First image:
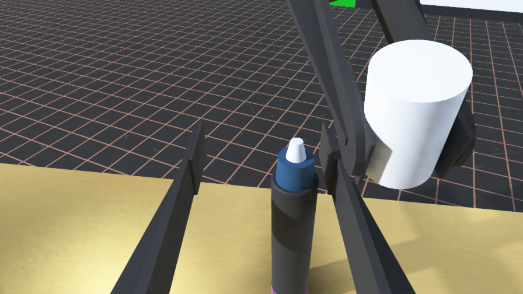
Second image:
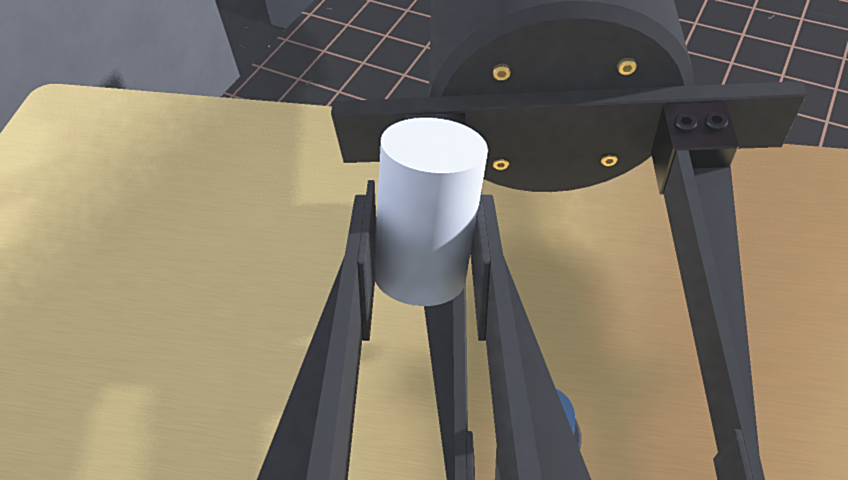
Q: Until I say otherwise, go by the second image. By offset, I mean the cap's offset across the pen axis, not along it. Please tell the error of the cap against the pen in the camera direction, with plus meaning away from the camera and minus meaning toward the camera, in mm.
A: +23 mm
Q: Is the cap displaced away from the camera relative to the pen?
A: Yes
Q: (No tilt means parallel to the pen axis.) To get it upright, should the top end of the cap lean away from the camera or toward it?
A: toward
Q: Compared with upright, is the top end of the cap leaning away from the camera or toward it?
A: away
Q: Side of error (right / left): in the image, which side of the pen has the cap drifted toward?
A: Left
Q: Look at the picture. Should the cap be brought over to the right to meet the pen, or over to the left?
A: right
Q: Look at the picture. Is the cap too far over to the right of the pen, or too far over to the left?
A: left
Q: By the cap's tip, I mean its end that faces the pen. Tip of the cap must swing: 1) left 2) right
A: 2
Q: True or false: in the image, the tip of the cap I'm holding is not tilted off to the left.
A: False
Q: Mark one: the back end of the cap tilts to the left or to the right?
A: right
